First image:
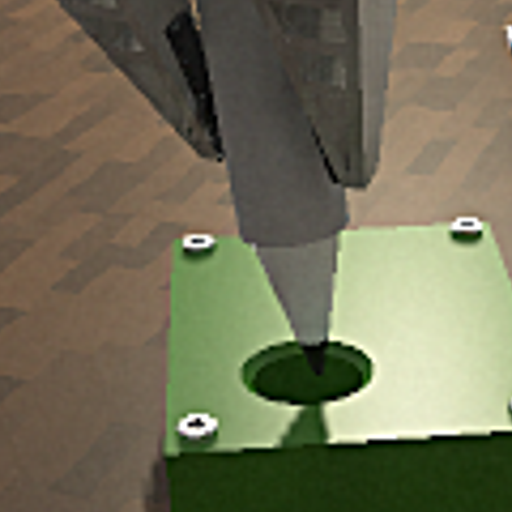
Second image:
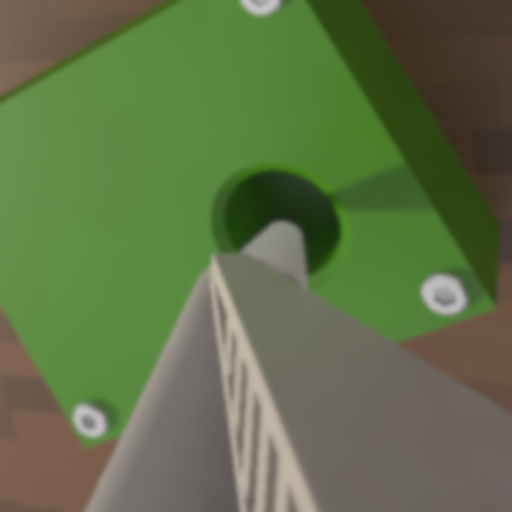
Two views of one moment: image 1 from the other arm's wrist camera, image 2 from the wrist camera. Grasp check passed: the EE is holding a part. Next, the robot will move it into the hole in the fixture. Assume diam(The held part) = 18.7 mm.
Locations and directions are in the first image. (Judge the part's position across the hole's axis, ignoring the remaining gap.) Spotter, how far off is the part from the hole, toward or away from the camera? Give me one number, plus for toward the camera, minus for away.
+4 mm
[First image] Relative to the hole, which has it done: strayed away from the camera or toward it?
toward
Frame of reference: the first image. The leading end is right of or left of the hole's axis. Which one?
Right
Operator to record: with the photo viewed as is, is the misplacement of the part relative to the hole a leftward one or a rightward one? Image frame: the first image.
Rightward
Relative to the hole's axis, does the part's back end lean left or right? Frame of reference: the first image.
Left
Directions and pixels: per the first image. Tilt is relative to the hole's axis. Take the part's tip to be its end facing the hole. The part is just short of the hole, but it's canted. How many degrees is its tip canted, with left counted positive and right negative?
-6.3°
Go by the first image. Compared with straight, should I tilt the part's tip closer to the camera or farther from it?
Farther from the camera.
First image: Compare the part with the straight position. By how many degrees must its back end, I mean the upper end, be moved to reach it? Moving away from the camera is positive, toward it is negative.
-4.0°
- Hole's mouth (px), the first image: [307, 370]
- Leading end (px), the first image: [319, 372]
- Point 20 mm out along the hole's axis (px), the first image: [302, 270]
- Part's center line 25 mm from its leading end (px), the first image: [296, 240]
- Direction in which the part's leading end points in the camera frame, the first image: [0.13, 0.86, 0.49]
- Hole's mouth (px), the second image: [279, 229]
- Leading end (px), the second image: [293, 215]
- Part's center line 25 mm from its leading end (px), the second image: [259, 303]
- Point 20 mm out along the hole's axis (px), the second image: [252, 283]
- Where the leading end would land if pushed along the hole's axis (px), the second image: [295, 210]
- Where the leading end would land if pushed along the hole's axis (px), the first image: [319, 382]
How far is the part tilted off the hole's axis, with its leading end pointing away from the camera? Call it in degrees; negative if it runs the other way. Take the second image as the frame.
-7.0
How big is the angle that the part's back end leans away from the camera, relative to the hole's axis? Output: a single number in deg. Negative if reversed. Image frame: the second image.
7.0
